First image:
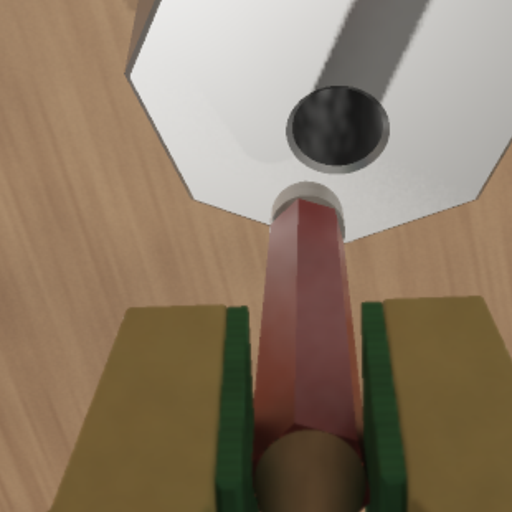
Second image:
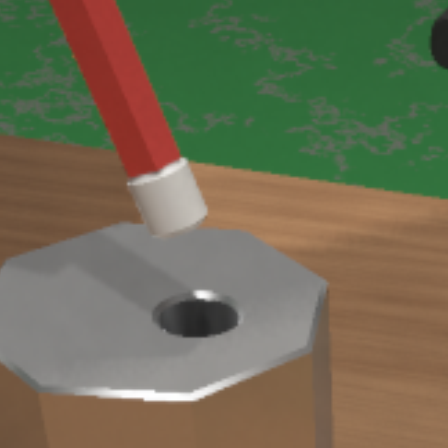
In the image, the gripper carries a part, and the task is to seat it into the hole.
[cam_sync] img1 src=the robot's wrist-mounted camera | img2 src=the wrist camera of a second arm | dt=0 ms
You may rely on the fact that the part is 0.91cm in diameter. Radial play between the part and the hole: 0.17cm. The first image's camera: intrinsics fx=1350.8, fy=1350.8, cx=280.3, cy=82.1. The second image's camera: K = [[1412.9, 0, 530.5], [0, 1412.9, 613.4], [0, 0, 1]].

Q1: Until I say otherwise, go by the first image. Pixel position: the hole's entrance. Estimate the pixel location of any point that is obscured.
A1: [337, 130]
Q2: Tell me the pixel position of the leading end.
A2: [307, 214]
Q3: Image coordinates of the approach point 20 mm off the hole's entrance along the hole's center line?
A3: [345, 215]
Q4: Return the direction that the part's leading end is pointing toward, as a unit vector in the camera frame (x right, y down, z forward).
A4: [0.02, -0.15, 0.99]
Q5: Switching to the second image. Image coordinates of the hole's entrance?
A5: [198, 314]
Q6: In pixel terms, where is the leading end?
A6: [181, 227]
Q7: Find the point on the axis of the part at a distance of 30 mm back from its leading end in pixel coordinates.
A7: [89, 18]
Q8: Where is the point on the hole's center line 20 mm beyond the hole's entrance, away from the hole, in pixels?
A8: [185, 194]
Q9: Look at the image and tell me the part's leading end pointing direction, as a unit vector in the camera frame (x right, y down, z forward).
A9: [0.28, 0.79, 0.55]
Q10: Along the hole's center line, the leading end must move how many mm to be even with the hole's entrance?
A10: 17 mm
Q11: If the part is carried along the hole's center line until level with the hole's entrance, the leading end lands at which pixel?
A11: [192, 330]
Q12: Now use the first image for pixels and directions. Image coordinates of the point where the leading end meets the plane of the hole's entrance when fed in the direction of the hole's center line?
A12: [303, 143]
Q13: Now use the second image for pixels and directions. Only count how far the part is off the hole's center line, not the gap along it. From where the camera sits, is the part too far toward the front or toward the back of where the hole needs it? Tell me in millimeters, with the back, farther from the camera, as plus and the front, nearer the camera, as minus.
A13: -5 mm
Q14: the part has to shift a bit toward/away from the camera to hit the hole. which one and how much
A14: away, 5 mm
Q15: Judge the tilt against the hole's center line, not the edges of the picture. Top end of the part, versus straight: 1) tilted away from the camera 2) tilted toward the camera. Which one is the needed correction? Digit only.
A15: 2
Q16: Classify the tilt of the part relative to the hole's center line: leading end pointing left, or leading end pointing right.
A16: Right
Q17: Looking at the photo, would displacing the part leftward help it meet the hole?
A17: No
